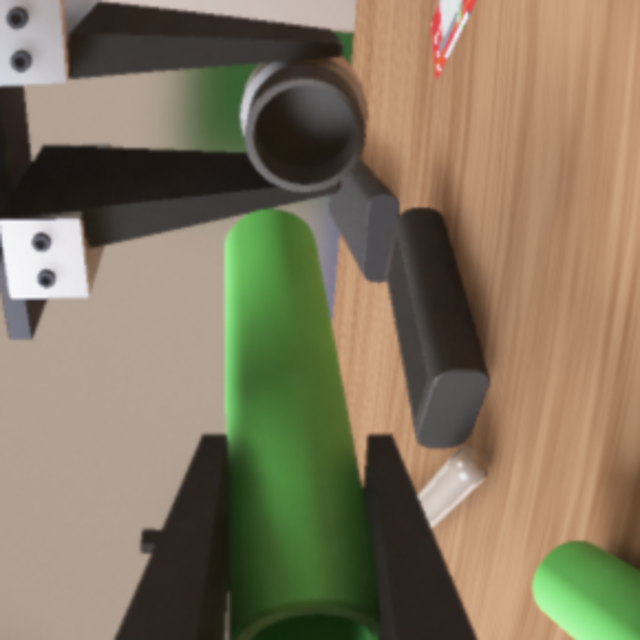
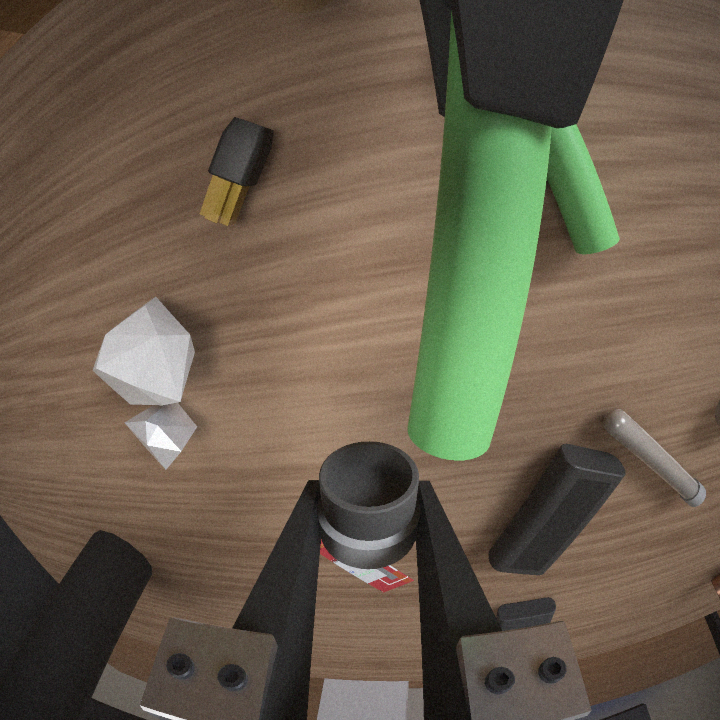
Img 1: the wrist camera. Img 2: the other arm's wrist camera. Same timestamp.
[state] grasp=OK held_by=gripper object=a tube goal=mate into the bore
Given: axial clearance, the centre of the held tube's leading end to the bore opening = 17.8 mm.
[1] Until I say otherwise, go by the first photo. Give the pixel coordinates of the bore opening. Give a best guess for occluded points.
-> [305, 136]
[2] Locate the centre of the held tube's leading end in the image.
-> [270, 249]
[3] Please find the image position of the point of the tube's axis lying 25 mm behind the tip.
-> [278, 330]
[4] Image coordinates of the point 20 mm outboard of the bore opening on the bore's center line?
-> [306, 173]
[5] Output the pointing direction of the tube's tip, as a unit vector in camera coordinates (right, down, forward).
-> [-0.04, -0.40, 0.91]
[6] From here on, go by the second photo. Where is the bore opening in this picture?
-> [369, 473]
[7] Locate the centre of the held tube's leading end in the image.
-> [449, 433]
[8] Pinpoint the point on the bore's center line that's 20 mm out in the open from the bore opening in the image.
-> [369, 404]
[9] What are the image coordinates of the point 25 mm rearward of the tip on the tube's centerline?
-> [474, 309]
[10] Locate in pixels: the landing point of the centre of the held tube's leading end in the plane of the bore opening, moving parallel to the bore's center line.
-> [438, 493]
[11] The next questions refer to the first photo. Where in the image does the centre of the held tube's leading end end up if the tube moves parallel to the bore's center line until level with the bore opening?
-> [273, 210]
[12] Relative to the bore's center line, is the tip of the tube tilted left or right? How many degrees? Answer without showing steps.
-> 4° left
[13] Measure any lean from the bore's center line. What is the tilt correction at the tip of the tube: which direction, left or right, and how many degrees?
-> Right, 4°
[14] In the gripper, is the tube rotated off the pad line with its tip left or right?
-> Left
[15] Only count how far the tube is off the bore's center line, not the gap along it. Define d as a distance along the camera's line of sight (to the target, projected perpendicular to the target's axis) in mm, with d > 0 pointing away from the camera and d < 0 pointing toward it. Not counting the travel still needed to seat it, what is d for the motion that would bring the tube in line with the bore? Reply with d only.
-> -15.6
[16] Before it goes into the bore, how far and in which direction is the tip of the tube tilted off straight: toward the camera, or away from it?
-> 4° toward the camera
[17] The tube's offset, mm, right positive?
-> -6.0 mm
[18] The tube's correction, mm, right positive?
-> 6.0 mm
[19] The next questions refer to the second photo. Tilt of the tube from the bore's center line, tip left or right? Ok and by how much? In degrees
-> 4° left
